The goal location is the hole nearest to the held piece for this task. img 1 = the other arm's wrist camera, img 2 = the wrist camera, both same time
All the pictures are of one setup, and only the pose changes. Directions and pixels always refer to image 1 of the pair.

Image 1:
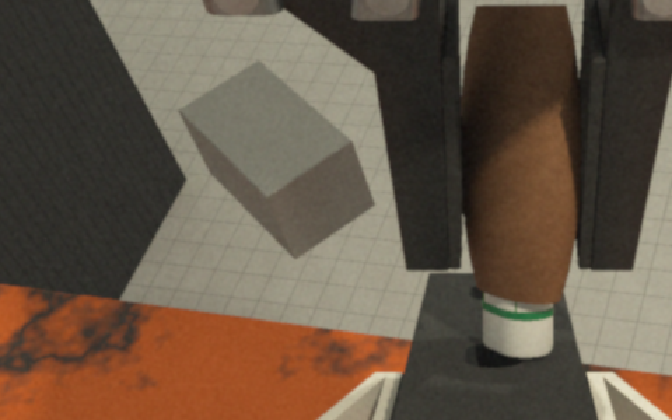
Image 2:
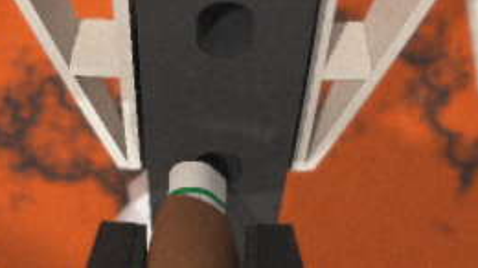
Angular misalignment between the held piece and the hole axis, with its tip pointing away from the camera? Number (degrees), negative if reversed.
0

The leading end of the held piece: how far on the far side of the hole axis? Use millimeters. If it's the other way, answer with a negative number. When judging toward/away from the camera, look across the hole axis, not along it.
0.8

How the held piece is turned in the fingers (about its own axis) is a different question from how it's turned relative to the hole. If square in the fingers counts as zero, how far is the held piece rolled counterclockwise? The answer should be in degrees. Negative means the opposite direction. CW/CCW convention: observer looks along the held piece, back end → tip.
31

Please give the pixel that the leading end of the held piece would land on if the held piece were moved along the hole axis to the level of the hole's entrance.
(517, 353)

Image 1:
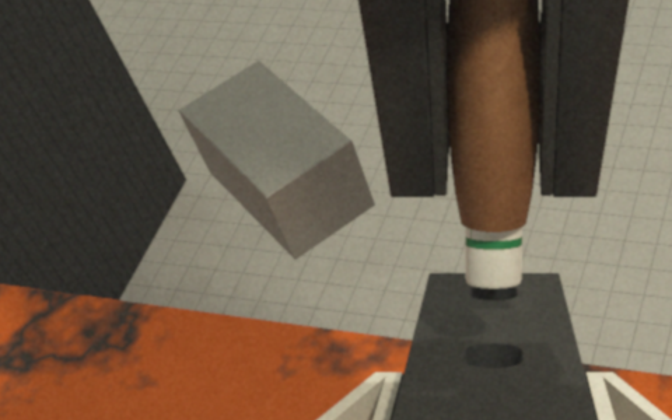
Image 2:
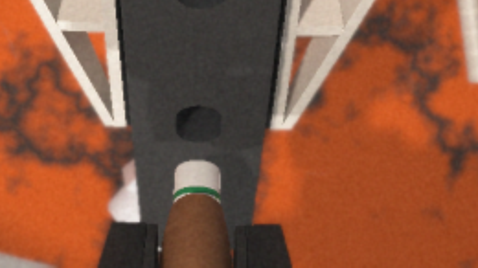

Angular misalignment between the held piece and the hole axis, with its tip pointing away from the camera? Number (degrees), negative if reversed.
0

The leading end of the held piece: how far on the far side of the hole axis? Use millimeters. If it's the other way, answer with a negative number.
0.0

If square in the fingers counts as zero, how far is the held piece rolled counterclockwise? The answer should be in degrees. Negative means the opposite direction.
0

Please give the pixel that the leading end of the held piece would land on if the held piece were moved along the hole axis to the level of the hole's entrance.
(493, 355)

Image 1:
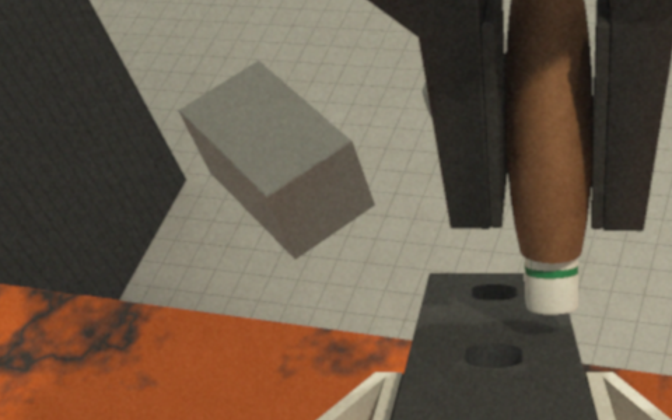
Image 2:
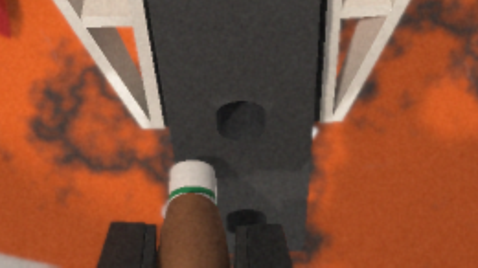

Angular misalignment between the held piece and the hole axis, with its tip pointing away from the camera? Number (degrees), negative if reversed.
1

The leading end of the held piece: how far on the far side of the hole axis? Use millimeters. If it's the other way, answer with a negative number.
9.5

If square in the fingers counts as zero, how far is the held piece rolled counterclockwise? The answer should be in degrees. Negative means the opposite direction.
5

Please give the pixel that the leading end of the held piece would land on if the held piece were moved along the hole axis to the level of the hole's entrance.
(551, 336)

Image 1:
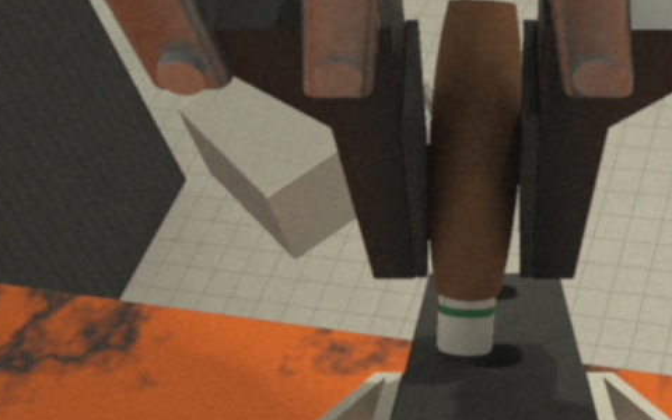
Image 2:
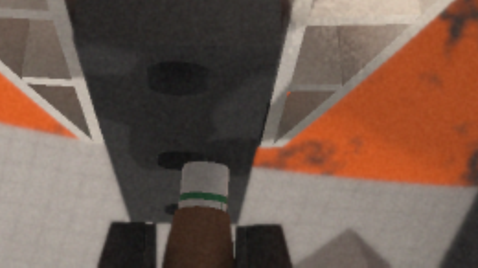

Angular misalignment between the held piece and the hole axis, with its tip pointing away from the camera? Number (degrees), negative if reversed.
-2

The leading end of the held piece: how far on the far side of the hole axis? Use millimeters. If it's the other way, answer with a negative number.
0.1

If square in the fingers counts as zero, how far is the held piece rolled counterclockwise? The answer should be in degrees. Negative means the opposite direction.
0

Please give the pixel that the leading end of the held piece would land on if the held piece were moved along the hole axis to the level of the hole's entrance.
(464, 355)

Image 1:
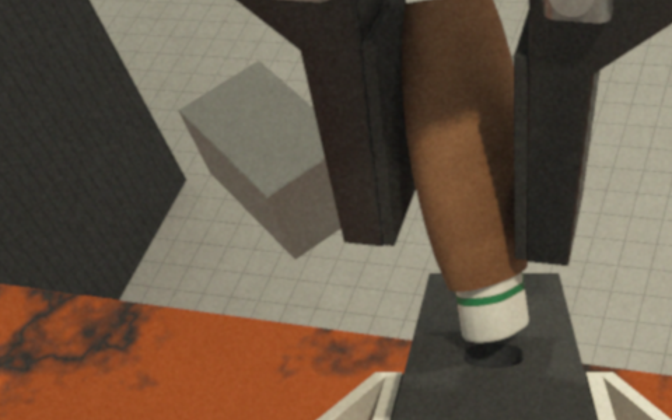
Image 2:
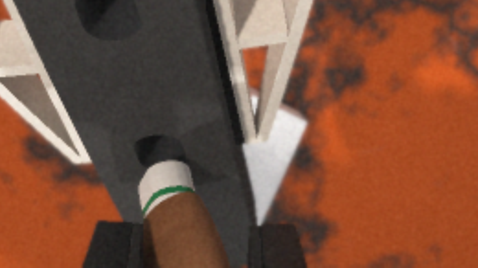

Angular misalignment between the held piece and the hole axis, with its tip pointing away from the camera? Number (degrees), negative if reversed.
0

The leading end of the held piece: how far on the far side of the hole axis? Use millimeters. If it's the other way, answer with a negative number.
4.1

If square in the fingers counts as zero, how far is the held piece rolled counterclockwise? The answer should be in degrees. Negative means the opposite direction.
-19

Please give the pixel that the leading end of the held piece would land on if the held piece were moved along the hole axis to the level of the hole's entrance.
(496, 346)

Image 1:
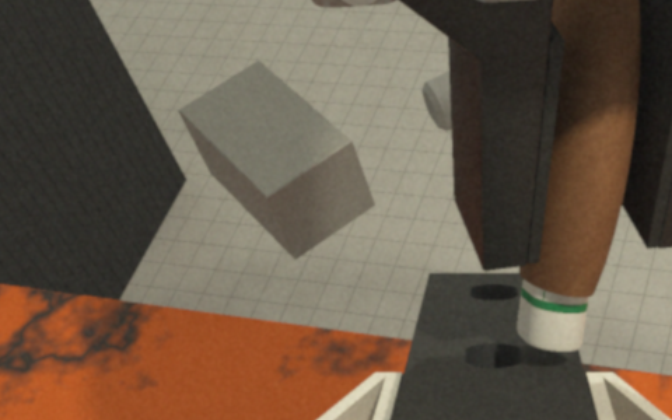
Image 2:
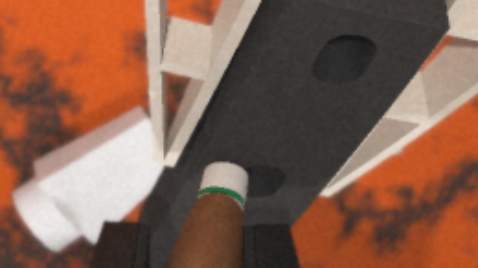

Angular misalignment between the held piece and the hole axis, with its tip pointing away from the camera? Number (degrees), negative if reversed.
-1

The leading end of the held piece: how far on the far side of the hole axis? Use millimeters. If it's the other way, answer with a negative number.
-4.1

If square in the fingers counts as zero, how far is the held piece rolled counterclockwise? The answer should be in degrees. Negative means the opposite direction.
0

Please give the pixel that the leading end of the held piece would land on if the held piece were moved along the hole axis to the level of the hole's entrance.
(548, 364)
